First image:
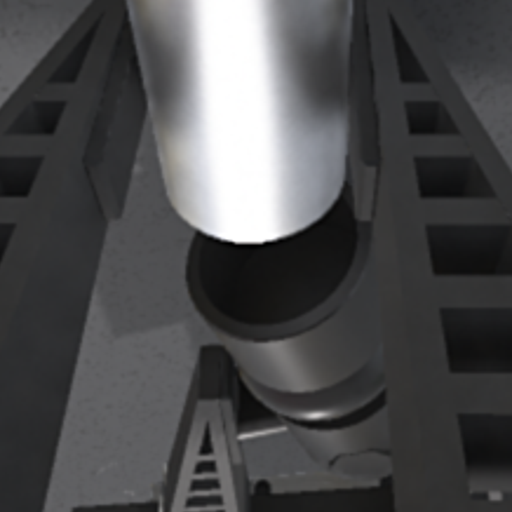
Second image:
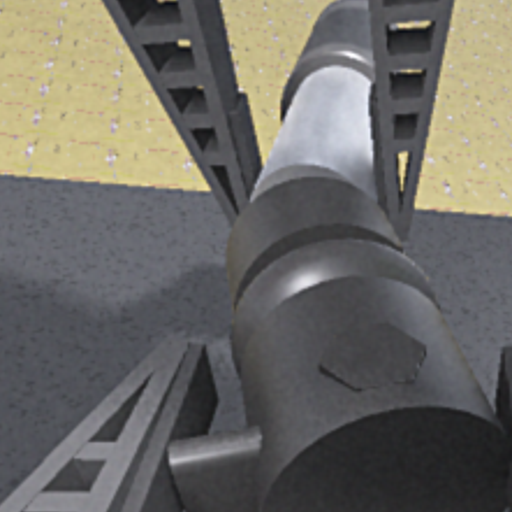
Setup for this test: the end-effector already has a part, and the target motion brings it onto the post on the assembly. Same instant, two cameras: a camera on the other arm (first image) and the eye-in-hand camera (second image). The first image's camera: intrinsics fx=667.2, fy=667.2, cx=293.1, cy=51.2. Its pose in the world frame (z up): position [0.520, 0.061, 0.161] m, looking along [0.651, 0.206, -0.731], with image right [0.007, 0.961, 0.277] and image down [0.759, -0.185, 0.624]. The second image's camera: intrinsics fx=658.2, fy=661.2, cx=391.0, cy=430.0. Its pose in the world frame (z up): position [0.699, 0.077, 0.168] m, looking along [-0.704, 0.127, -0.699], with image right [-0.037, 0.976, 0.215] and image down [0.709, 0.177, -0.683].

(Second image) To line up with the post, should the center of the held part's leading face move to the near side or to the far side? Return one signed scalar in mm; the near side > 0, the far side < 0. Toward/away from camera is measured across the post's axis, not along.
-2

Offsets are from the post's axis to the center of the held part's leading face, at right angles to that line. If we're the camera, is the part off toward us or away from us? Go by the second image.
toward us

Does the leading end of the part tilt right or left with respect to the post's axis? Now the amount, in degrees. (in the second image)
Left, 15.7°
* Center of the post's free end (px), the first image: (255, 165)
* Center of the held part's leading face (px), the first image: (276, 244)
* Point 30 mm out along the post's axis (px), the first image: (265, 294)
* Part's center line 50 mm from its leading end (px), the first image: (357, 387)
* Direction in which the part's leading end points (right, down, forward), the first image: [-0.29, -0.72, -0.62]
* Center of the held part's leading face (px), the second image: (312, 259)
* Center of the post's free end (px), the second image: (310, 228)
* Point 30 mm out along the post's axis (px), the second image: (287, 319)
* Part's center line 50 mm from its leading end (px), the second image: (385, 480)
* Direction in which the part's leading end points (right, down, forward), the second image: [-0.25, -0.68, 0.69]
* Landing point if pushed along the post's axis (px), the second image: (321, 219)
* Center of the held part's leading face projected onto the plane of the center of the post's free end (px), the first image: (272, 174)

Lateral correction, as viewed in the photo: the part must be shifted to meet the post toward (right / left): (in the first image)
Left
